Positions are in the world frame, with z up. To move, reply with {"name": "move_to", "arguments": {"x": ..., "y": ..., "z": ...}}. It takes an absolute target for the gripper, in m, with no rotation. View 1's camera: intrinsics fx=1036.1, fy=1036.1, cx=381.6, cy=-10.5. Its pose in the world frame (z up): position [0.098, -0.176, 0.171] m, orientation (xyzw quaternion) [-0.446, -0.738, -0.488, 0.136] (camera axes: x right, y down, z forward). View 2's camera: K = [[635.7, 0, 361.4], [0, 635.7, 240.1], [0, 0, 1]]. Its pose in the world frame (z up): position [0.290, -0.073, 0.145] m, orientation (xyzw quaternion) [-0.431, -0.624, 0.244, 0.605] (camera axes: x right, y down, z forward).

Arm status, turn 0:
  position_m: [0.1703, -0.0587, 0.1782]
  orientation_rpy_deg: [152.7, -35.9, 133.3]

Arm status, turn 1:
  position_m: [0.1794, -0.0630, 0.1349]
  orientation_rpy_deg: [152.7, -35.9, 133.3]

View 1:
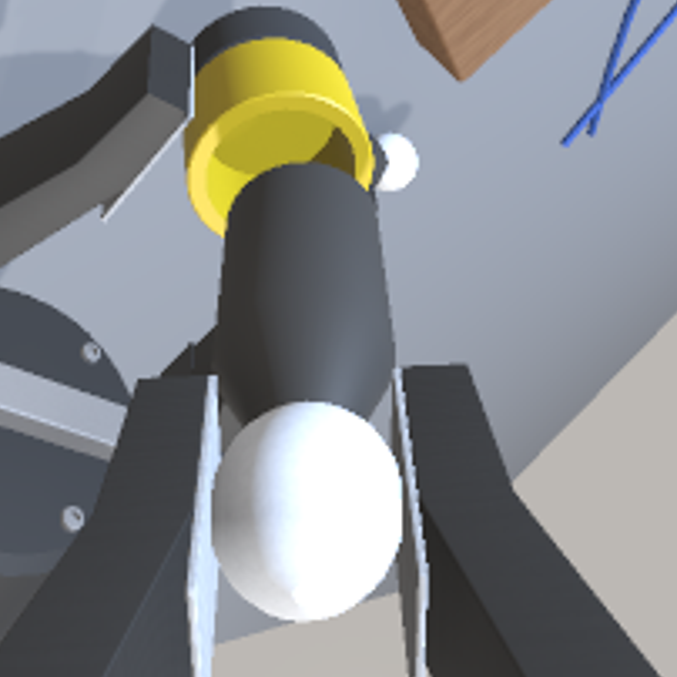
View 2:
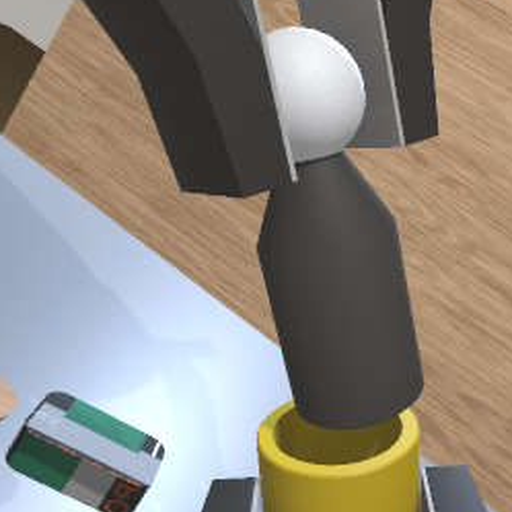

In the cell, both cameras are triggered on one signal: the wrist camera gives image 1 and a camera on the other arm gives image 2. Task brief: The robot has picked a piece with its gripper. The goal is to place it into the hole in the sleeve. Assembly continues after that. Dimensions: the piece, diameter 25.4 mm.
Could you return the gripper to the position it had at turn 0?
{"name": "move_to", "arguments": {"x": 0.1703, "y": -0.0587, "z": 0.1782}}

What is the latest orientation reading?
[152.7, -35.9, 133.3]
